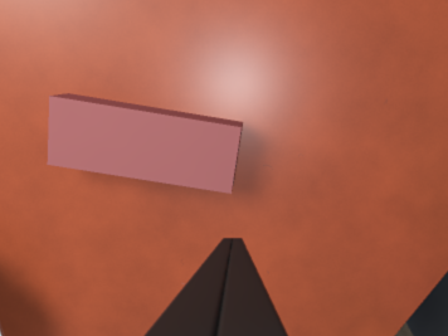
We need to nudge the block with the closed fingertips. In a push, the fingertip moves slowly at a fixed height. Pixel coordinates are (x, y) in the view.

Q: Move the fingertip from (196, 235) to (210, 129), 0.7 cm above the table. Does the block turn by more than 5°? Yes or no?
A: Yes
